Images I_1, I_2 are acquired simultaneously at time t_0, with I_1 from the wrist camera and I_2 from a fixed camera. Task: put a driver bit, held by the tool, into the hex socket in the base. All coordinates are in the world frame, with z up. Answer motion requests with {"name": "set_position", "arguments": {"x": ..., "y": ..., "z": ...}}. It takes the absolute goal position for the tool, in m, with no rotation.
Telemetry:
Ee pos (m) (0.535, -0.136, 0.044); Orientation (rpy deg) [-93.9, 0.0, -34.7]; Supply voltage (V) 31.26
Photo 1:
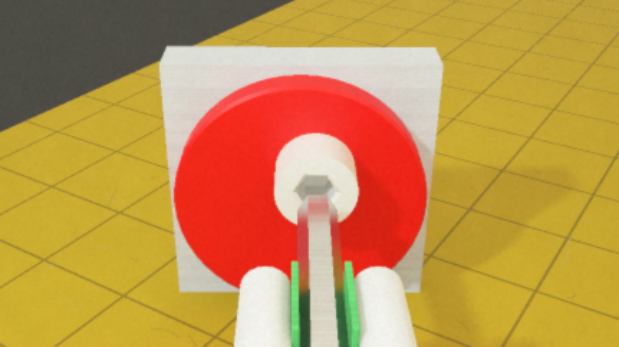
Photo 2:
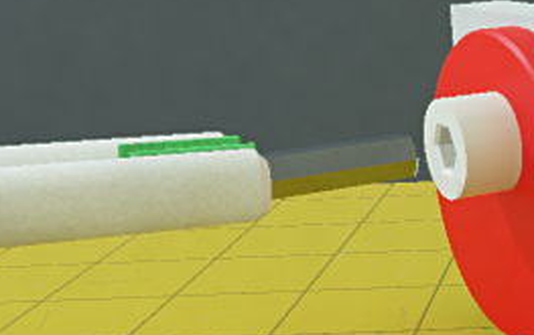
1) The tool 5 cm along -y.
{"name": "set_position", "arguments": {"x": 0.535, "y": -0.186, "z": 0.044}}
